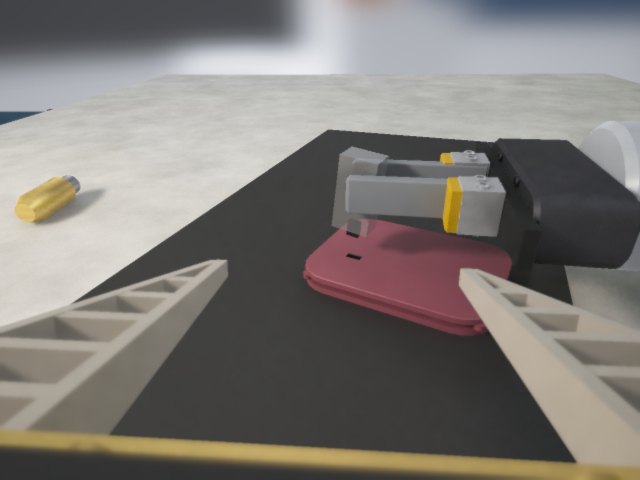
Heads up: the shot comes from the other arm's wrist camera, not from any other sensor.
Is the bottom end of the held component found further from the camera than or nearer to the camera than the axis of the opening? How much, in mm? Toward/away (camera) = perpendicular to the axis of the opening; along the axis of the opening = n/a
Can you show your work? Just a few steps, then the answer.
Tip at (352, 235), opening at (353, 256)
Gap along the axis ≈ 11.3 mm
Pushed straight in, it lands at (352, 254)
Its miss has a component of 2.1 px further from the camera
Scale that way ≈ 0.96 px/mm
Offset = 2.1 / 0.96 = 2.2 mm
Final answer: 2.2 mm further

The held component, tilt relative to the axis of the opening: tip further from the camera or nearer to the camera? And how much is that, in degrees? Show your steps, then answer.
Tip at (352, 235)
30 mm back along its center line: (360, 182)
If it were straight, that would be at (353, 180)
The difference has a component of 1.2 px nearer to the camera
At about 0.74 px/mm, that's 1.2 / 0.74 = 1.6 mm
Its top leans asin(1.6 / 30) = 3° that way, so its tip points further from the camera
Final answer: 3 deg further

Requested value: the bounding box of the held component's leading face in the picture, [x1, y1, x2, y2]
[346, 232, 359, 238]

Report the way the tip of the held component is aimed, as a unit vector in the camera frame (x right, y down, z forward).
[-0.08, 0.84, 0.53]

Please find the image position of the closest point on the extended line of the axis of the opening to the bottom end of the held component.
(354, 237)
